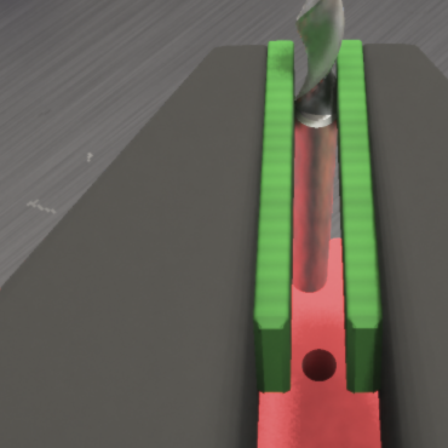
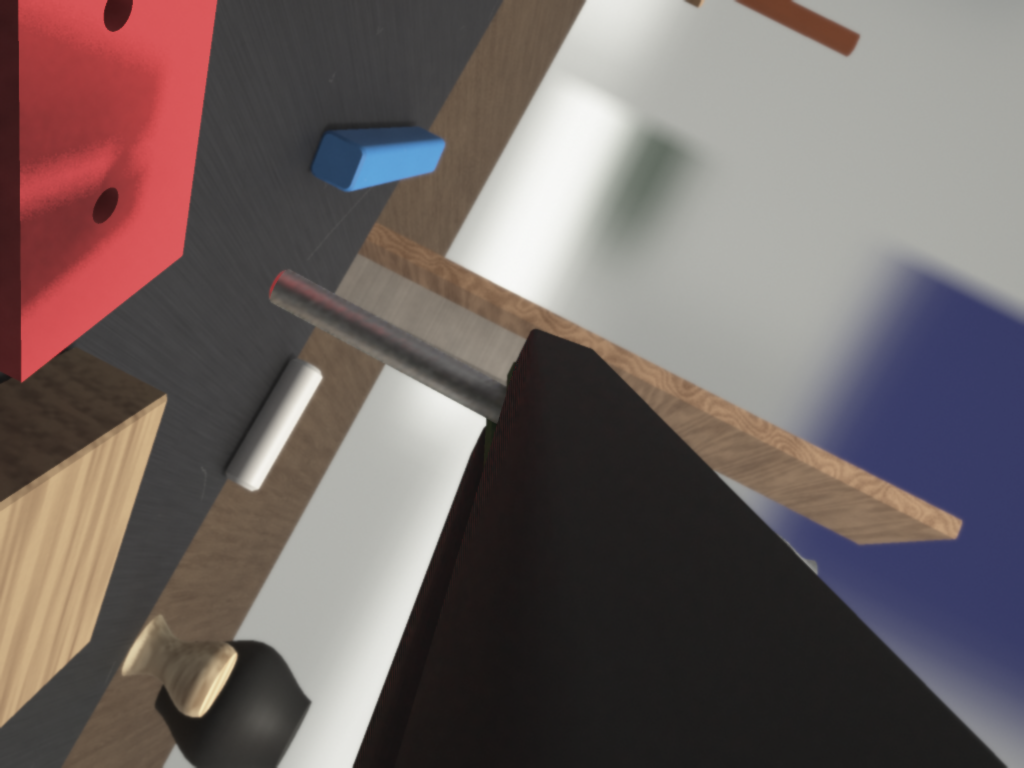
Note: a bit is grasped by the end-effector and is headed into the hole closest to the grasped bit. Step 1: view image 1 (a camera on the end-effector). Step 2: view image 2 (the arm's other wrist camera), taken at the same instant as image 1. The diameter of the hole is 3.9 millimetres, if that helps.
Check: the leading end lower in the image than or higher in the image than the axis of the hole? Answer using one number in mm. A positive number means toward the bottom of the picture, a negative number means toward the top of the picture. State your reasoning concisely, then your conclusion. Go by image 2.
Leading end at [277, 284], hole at [105, 205]
Gap along the axis ≈ 18.4 mm
Pushed straight in, it lands at [107, 197]
Its miss has a component of 8.2 px toward the top of the picture
Scale that way ≈ 10.38 px/mm
Offset = 8.2 / 10.38 = 0.8 mm
=> -0.8
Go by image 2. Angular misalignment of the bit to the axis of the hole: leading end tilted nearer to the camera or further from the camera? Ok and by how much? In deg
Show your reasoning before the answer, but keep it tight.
If it were straight, the bit would be seen about 73° from end-on
It's seen about 75° from end-on
Its rear end leans 75 - 73 = 2° further from the camera, so its leading end points nearer to the camera
=> nearer, 2 deg
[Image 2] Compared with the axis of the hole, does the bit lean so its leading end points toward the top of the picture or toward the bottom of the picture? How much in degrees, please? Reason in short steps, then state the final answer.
Leading end at [277, 284]
20 mm back along its center line: [460, 383]
If it were straight, that would be at [462, 379]
The difference has a component of 4.4 px toward the bottom of the picture
At about 10.47 px/mm, that's 4.4 / 10.47 = 0.4 mm
Its rear end leans asin(0.4 / 20) = 1° that way, so its leading end points toward the top of the picture
=> up, 1 deg
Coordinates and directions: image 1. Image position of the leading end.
[309, 278]
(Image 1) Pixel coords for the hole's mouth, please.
[319, 365]
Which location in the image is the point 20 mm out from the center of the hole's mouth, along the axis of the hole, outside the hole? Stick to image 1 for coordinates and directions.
[318, 270]
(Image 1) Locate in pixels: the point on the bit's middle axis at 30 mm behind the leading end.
[317, 76]
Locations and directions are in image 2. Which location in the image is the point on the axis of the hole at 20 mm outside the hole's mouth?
[288, 299]
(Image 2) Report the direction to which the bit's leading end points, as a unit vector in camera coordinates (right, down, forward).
[-0.88, -0.47, -0.01]
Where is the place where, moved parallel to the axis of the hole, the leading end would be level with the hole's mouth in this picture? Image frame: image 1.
[310, 364]
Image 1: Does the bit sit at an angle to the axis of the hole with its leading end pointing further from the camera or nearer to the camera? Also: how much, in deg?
nearer, 1 deg
